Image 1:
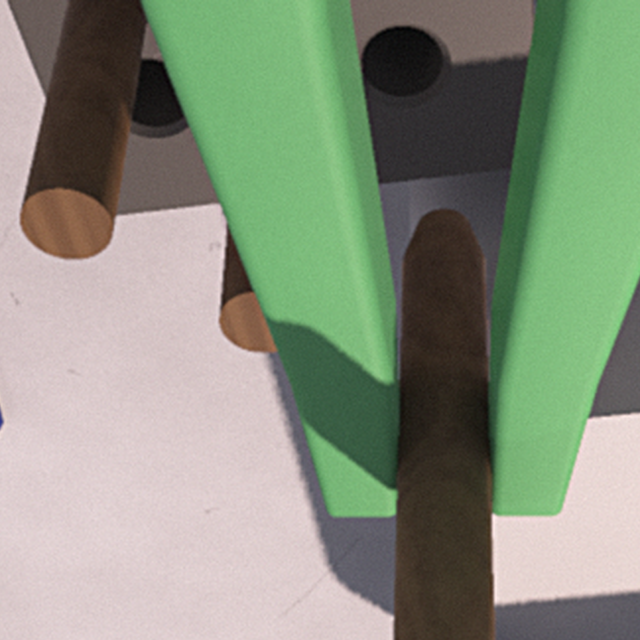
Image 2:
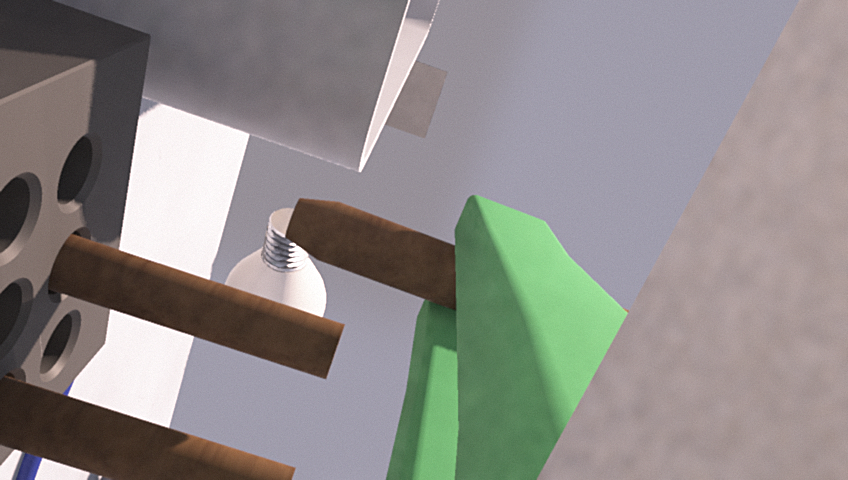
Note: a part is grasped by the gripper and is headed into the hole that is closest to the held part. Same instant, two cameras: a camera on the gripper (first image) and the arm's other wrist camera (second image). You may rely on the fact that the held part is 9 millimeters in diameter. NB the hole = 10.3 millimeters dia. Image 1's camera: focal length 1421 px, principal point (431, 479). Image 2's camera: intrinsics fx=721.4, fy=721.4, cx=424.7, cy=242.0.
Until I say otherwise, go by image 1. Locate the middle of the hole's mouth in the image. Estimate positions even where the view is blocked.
(402, 66)
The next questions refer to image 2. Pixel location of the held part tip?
(292, 217)
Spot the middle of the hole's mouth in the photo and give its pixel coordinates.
(80, 172)
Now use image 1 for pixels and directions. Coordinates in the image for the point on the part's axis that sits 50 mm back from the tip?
(444, 614)
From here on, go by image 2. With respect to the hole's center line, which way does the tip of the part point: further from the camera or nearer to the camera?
nearer
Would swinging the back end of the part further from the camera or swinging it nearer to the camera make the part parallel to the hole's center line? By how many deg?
nearer, 2°
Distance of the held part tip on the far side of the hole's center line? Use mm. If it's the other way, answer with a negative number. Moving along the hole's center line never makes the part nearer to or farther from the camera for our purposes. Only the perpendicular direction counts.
-1
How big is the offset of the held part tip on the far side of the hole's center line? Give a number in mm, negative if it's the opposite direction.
-1
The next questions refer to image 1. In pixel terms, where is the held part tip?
(443, 229)
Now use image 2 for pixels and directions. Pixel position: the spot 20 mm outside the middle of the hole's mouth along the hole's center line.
(215, 218)
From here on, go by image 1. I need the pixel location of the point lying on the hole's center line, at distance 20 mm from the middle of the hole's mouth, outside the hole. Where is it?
(406, 169)
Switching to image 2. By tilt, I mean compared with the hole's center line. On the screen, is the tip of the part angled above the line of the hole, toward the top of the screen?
Yes
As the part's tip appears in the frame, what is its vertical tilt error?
Tip tilted up
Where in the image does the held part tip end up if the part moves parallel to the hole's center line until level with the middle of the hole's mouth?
(85, 147)
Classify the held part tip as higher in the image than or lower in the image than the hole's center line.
higher
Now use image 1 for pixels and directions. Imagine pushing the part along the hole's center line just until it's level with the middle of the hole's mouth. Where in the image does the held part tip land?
(433, 66)
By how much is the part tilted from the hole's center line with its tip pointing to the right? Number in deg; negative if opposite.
2
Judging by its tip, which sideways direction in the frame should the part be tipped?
Left
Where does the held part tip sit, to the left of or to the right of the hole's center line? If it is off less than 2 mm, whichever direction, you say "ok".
right
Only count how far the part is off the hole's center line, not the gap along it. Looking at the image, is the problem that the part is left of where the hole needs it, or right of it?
It's right of it.
